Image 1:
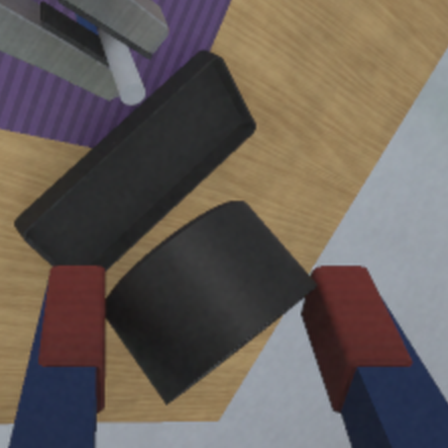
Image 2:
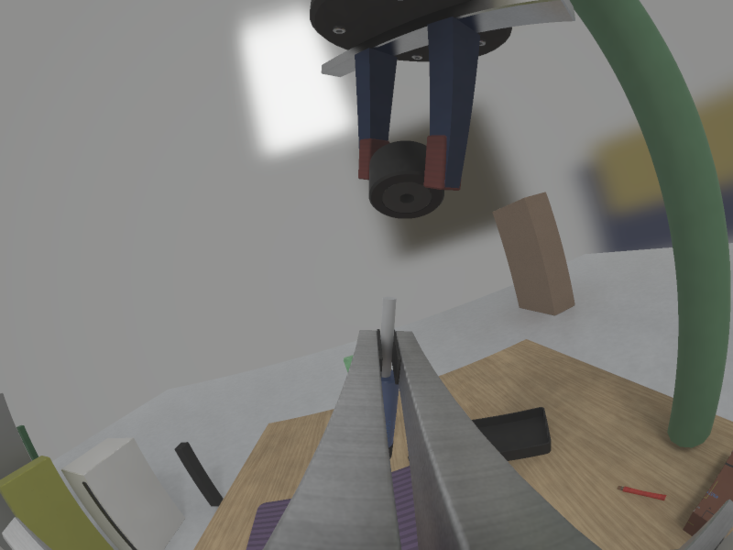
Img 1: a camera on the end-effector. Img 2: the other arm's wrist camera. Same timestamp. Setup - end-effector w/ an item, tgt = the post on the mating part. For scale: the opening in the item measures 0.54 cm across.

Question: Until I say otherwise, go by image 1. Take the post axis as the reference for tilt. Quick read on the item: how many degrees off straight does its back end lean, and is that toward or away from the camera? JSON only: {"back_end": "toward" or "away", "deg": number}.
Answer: {"back_end": "away", "deg": 25.8}
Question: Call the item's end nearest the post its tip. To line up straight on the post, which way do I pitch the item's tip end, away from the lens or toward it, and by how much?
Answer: Away from the lens, 25.8°
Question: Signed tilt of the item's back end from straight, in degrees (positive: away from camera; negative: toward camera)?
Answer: +25.8°
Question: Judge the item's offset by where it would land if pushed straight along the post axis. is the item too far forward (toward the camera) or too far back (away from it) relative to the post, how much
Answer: too far back, 4.2 mm
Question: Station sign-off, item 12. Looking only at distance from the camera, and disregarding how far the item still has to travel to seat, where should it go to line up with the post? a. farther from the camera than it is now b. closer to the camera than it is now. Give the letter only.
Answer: b
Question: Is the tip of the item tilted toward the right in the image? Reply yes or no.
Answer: no
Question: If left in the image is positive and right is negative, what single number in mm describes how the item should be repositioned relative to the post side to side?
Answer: -2.7 mm
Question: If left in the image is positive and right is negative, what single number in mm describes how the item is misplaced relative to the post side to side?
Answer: +2.7 mm
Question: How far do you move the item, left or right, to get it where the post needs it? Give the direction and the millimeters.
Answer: 2.7 mm right
